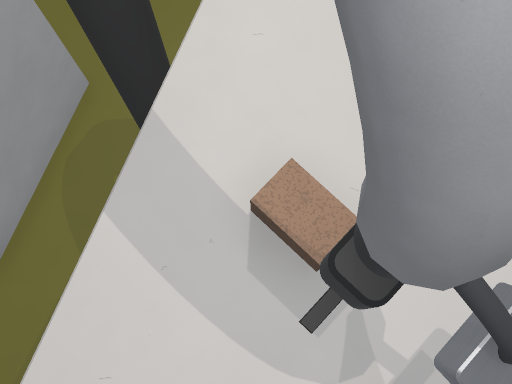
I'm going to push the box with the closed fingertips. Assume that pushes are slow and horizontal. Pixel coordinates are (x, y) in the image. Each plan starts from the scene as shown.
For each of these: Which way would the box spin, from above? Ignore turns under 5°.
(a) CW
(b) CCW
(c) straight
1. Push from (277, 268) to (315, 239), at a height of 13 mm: b
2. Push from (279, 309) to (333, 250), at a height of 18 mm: b
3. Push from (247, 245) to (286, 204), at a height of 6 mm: a
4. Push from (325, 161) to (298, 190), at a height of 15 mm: b
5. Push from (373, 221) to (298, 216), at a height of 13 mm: a
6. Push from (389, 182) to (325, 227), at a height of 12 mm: a
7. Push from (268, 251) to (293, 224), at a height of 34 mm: c
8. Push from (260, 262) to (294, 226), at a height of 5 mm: c
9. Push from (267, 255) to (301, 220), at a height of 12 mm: c
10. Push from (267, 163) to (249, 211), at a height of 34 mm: b
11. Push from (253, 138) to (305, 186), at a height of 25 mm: a
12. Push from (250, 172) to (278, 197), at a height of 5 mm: c
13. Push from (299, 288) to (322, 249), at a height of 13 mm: b
